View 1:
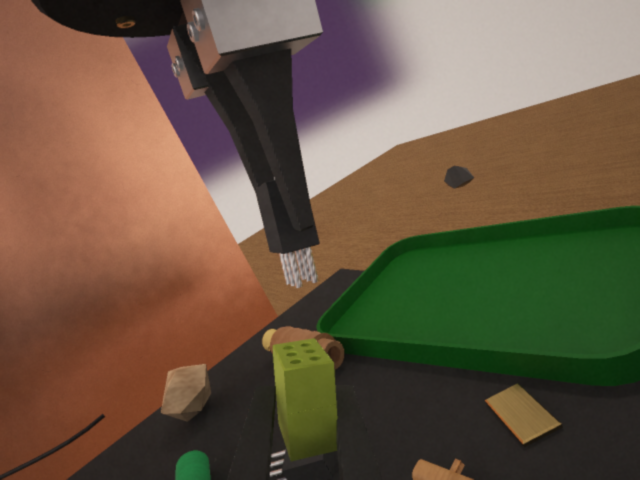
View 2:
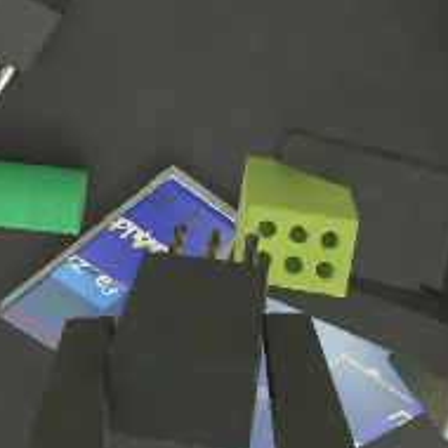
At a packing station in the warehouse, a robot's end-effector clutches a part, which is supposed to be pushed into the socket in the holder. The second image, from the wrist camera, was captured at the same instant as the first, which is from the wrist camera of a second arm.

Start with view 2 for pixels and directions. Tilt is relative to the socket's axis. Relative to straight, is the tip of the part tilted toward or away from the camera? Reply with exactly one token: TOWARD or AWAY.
TOWARD
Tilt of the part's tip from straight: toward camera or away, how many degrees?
Toward, 8°
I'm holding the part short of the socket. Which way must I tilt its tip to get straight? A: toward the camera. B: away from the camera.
B
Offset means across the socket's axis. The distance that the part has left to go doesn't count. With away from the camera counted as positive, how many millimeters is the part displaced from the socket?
-6.7 mm
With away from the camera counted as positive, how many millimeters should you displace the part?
6.7 mm
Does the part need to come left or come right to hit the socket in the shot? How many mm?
Right, 12.1 mm
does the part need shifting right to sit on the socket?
yes
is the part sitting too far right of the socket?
no
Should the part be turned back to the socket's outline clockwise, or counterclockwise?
clockwise
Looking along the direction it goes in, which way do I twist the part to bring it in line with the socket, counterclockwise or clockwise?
Twist it 5° clockwise.
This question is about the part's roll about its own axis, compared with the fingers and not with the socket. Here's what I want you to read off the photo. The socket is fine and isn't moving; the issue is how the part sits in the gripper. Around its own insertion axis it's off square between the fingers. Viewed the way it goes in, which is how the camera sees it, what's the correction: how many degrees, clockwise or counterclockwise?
3 degrees counterclockwise
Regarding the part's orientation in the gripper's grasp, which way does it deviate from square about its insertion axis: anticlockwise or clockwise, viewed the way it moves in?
Clockwise
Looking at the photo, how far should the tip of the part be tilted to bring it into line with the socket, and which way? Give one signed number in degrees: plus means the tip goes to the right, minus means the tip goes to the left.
-6°
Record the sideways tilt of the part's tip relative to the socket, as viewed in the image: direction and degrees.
Right, 6°
